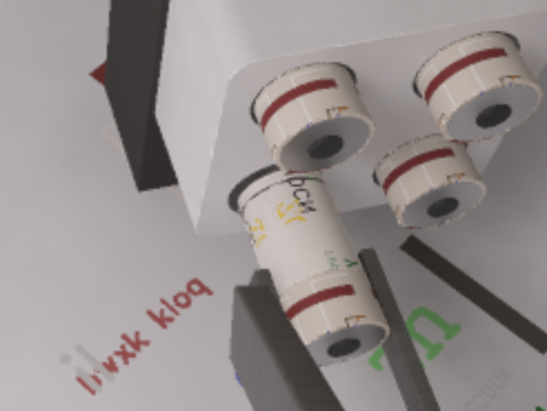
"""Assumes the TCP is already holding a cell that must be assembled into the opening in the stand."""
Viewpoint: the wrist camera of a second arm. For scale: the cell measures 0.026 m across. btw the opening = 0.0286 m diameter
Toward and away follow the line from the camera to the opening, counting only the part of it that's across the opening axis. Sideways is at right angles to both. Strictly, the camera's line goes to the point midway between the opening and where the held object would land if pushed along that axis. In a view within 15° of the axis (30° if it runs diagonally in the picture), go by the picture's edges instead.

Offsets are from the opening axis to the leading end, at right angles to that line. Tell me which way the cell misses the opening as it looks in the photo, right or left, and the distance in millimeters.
Right, 1.1 millimeters
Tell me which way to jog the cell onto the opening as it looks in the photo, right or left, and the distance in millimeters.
Left, 1.1 millimeters
